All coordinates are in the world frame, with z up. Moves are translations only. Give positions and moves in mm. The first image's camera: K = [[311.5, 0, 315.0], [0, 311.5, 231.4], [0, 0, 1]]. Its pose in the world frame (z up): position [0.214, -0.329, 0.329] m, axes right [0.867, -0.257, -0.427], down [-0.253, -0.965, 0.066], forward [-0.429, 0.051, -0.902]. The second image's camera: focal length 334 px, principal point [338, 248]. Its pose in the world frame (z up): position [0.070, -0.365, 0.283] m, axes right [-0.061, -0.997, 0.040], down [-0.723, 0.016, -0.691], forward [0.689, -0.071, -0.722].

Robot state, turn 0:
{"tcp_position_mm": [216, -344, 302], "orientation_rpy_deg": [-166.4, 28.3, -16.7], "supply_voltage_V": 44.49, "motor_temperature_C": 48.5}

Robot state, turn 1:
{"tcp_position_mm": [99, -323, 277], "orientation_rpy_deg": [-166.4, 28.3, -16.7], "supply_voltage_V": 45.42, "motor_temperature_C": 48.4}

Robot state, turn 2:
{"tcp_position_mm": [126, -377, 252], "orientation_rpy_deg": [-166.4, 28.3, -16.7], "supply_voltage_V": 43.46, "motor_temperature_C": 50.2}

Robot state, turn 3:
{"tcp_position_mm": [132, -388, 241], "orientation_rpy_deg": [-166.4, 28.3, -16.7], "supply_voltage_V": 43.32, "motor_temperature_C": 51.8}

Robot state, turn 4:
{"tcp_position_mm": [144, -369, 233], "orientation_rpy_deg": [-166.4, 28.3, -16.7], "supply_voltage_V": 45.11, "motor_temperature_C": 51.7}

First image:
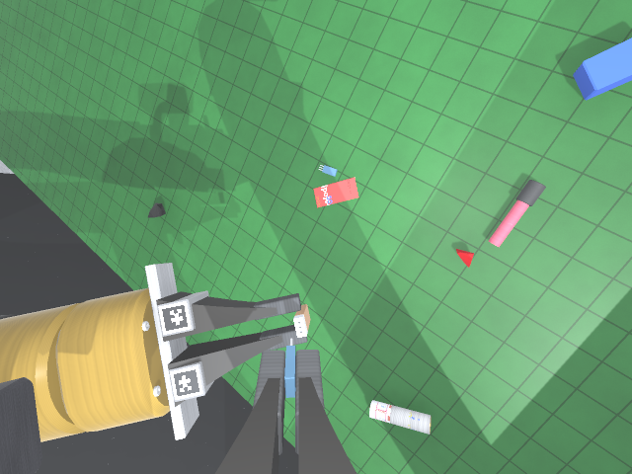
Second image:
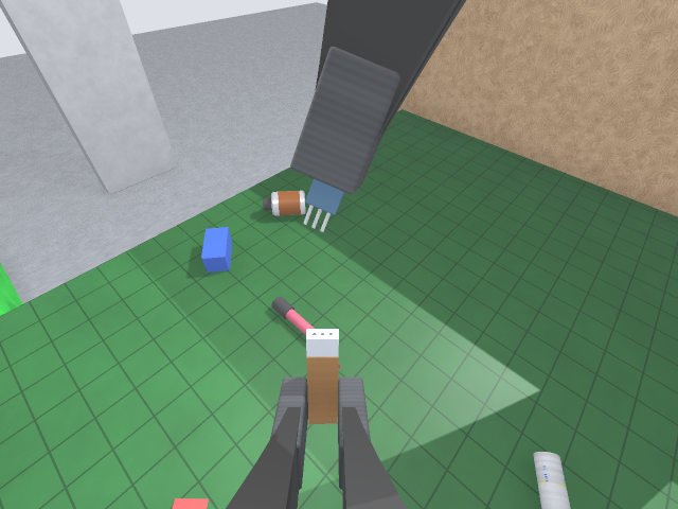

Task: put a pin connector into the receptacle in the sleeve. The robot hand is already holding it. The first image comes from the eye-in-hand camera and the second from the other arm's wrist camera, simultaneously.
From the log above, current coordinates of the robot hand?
[144, -369, 233]

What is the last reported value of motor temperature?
51.7 C

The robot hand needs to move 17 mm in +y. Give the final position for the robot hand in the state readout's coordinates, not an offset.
[144, -352, 233]
